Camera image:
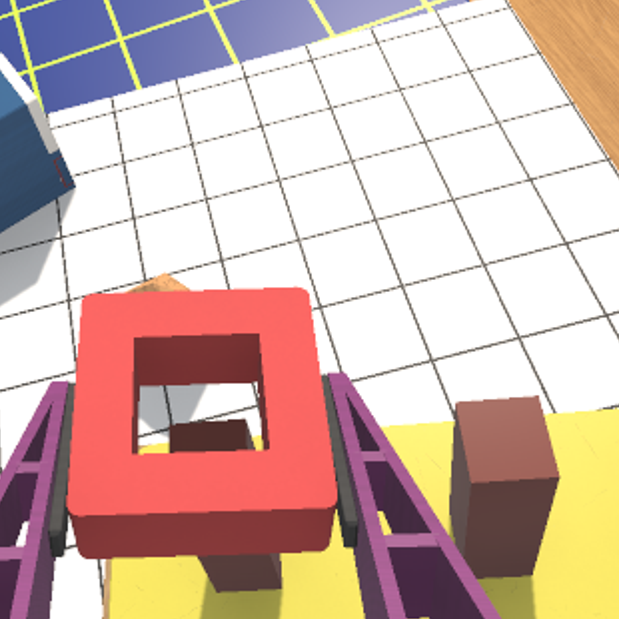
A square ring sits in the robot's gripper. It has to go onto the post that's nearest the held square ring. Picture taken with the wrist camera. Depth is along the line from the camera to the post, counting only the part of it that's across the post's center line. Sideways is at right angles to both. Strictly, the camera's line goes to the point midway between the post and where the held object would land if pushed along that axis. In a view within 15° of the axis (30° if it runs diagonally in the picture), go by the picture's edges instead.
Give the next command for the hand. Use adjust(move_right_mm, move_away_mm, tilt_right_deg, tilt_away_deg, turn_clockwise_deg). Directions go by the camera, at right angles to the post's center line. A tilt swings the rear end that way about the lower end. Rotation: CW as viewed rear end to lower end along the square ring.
adjust(-0.2, -0.7, -10, -2, 2)
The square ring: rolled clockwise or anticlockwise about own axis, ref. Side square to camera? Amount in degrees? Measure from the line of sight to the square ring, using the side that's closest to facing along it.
0°
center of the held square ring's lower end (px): [200, 438]
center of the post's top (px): [207, 459]
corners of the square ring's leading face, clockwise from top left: [90, 344], [303, 336], [331, 552], [76, 560]
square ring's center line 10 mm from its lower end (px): [199, 409]
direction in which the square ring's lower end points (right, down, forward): [0.03, 0.73, 0.68]
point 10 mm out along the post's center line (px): [198, 437]
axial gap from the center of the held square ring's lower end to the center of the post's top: 7.7 mm
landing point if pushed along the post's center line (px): [207, 455]
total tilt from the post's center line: 10°
